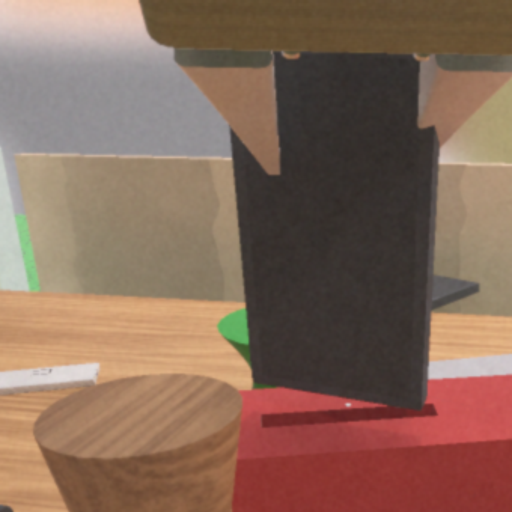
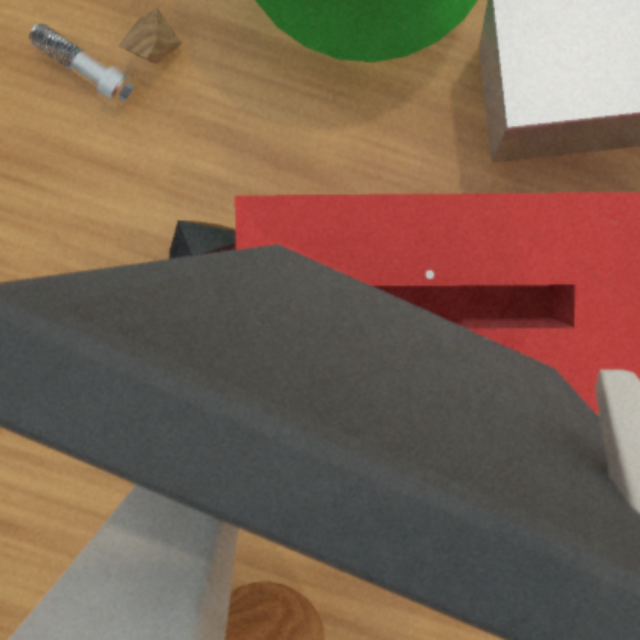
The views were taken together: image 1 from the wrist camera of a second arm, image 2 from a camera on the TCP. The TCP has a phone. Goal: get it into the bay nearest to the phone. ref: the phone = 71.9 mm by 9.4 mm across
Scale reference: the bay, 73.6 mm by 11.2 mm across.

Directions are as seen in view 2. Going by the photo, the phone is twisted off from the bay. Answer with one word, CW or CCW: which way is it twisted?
CW
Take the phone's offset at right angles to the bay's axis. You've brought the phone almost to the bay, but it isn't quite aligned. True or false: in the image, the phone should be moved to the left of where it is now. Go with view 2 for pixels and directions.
False
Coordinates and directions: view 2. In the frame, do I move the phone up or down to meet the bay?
up
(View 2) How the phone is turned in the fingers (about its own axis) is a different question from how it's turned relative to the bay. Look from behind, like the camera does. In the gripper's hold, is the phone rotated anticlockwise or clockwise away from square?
It's rotated clockwise by 25 degrees.
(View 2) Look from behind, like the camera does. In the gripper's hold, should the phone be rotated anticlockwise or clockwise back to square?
It should be rotated anticlockwise by 25 degrees.
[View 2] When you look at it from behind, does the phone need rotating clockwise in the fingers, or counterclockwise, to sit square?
counterclockwise
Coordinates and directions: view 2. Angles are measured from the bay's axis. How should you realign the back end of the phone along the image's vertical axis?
Tilt it up
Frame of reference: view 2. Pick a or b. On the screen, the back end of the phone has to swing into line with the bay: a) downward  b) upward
b
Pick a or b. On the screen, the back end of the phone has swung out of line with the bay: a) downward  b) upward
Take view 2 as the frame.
a
